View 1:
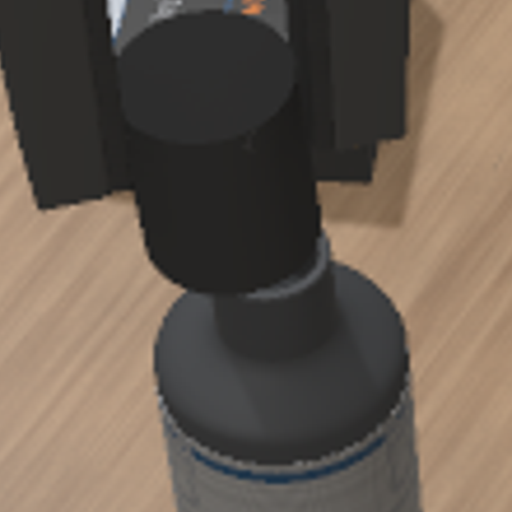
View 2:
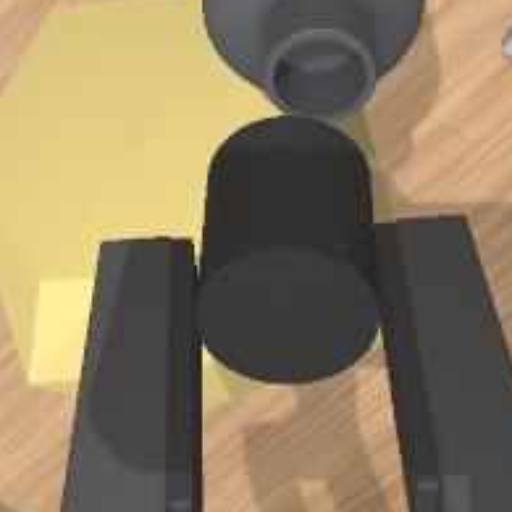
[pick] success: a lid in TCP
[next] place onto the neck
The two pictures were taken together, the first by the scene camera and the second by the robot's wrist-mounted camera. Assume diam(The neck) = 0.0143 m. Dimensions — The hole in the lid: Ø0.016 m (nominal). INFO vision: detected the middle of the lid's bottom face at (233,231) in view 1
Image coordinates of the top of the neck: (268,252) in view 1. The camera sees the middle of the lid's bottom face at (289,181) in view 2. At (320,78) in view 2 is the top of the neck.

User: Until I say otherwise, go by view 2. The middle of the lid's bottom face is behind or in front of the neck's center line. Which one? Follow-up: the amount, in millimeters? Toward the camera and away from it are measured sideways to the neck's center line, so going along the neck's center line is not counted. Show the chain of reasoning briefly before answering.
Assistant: View 2: leading end at (289,181), neck at (320,78)
View 1: leading end at (233,231), neck at (268,252)
Let g be the gap along the axis, d the offset away from view 2's camera, and s the offset to the right in view 2
s ≈ -4.7 mm
In view 2 it looks 11.9 mm out along the axis: 0.56 g + 0.83 d + 0.02 s = 11.9
In view 1 it looks 2.8 mm out along the axis: 0.67 g - 0.73 d + 0.12 s = 2.8
Solving: g = 12.0 mm, d = 6.4 mm
=> Behind, 6.4 mm

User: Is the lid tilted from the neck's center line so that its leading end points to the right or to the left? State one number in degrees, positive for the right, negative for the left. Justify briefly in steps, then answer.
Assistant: Leading end at (289,181)
20 mm back along its center line: (287,293)
If it were straight, that would be at (295,295)
The difference has a component of 7.3 px to the left
At about 9.21 px/mm, that's 7.3 / 9.21 = 0.8 mm
Its back end leans asin(0.8 / 20) = 2° that way, so its leading end points to the right
=> 2

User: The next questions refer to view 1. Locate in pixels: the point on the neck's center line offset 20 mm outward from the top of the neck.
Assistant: (253,130)

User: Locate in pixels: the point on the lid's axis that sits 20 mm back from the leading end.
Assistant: (208,103)

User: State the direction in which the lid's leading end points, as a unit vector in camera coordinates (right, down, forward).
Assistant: [0.01, 0.59, 0.81]

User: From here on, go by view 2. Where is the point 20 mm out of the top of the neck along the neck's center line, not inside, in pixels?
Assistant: (329,177)

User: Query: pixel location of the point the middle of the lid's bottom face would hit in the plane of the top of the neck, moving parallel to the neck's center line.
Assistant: (286,123)

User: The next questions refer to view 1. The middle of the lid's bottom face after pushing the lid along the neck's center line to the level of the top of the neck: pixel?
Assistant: (243,302)
